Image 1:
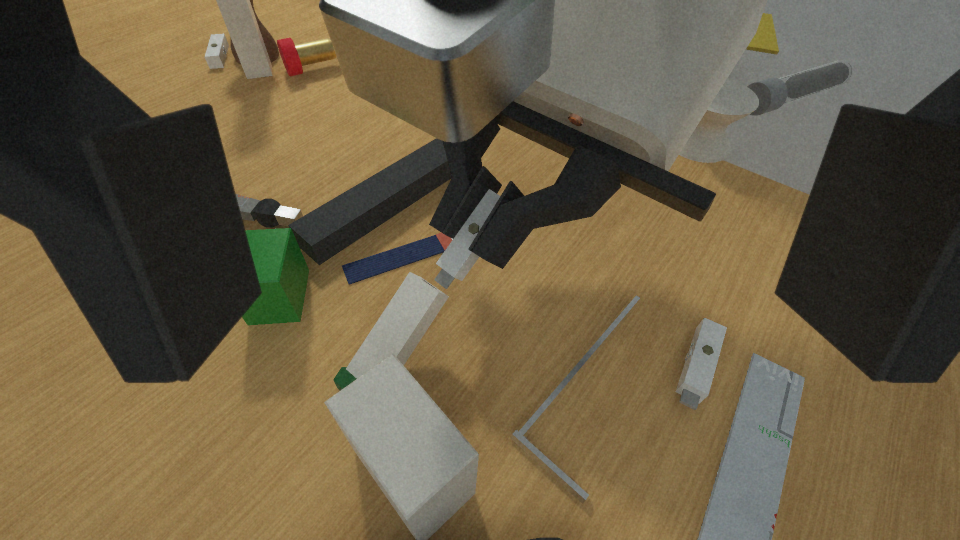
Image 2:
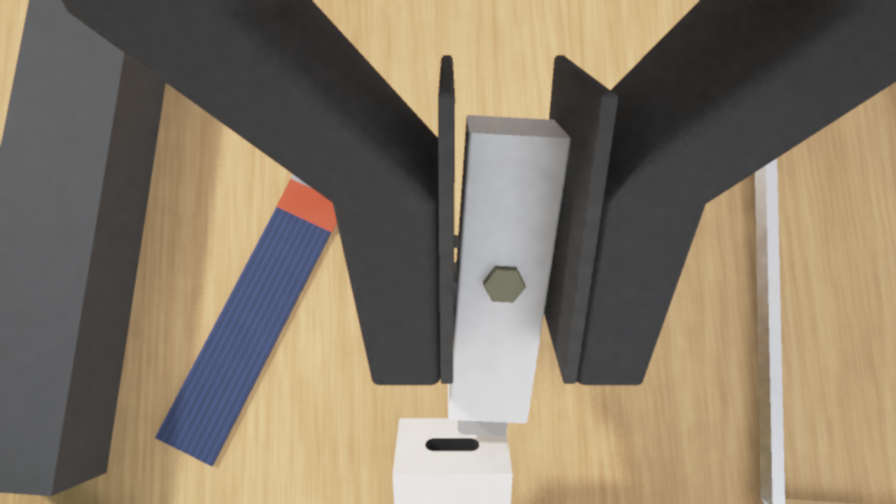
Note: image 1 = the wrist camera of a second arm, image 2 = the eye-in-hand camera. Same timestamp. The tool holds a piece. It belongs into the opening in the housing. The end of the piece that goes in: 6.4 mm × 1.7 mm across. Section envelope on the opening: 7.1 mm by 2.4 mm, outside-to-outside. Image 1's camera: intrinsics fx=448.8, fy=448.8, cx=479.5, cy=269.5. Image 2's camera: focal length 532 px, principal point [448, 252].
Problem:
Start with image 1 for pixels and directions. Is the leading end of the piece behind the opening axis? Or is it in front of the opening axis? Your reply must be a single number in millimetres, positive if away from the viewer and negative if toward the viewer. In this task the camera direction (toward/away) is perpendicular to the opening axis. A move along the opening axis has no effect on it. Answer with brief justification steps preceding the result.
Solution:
Image 1: tip at [440, 284], opening at [429, 284]
Image 2: tip at [481, 430], opening at [452, 444]
Let g be the gap along the axis, d the offset away from image 1's camera, and s the offset to the right in image 1
s ≈ 3.4 mm
In image 1 it looks 2.1 mm out along the axis: 1.0 g + 0.08 d = 2.1
In image 2 it looks 1.7 mm out along the axis: 0.73 g + 0.62 d + 0.3 s = 1.7
Solving: g = 2.2 mm, d = -1.5 mm
Answer: -1.5
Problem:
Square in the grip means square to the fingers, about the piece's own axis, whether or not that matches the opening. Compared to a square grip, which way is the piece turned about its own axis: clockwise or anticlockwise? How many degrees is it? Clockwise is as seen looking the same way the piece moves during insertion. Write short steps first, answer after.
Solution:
Across its tip, its midline runs from [434, 279] to [446, 289]
Square in the fingers, that would run from [434, 279] to [446, 289]
So it's rolled about 0°
Answer: 0°
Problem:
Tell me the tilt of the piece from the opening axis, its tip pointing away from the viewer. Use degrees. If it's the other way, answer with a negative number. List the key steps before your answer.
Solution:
If it were straight, the piece would be seen about 86° from end-on
It's seen about 84° from end-on
Its tail end leans 86 - 84 = 2° toward the viewer, so its tip points away from the viewer
Answer: 2
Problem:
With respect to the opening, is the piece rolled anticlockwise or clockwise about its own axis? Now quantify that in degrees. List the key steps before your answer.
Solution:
Across its tip, its midline runs from [434, 279] to [446, 289]
Matched to the opening, that would run from [434, 279] to [446, 289]
So it's rolled about 0°
Answer: 0°
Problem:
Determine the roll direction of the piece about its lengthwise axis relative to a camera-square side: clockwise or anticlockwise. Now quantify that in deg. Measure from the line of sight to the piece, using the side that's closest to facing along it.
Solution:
25° clockwise
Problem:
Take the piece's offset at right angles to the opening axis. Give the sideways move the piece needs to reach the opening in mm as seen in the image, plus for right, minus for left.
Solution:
-3.4 mm
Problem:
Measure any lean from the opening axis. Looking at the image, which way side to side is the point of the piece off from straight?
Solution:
Left
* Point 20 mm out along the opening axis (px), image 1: [458, 239]
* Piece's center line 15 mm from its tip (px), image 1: [463, 251]
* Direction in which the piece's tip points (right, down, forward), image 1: [-0.58, 0.81, 0.03]
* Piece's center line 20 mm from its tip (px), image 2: [496, 295]
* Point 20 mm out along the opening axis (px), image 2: [452, 310]
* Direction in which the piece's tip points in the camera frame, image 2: [-0.06, 0.90, 0.42]
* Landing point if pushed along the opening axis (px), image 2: [481, 444]
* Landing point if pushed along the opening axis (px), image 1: [437, 289]
